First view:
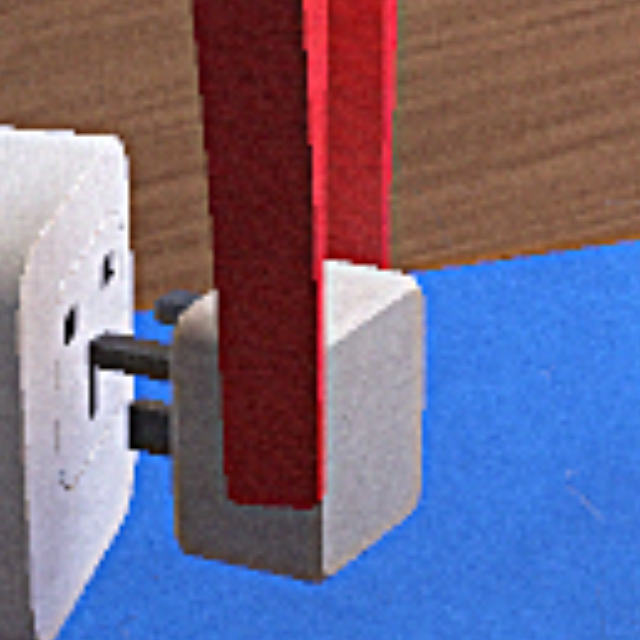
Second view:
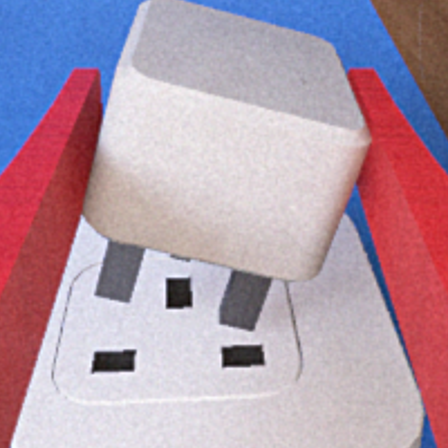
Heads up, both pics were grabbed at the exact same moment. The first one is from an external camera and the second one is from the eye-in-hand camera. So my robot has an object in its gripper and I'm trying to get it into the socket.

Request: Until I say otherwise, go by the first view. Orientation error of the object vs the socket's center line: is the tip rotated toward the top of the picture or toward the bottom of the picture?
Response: up
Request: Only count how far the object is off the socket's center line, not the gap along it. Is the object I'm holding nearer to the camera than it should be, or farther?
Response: It's farther than it should be.
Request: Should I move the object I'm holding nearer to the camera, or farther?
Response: I should move it nearer.
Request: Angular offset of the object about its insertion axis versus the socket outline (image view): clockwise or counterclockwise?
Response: clockwise
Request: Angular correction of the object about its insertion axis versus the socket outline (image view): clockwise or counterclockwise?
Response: counterclockwise
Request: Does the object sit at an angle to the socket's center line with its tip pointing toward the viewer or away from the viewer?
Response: away
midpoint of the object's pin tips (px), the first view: (130, 379)
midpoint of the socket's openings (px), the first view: (91, 349)
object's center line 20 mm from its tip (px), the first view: (235, 401)
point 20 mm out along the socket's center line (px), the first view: (208, 359)
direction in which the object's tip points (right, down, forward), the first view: [-0.90, -0.19, 0.39]
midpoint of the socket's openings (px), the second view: (178, 319)
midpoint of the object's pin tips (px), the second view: (177, 273)
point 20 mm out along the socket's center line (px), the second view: (176, 226)
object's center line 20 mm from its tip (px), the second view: (205, 183)
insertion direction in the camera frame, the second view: [0.00, 0.94, 0.34]
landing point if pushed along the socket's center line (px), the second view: (178, 301)
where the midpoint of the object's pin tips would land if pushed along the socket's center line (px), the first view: (92, 376)
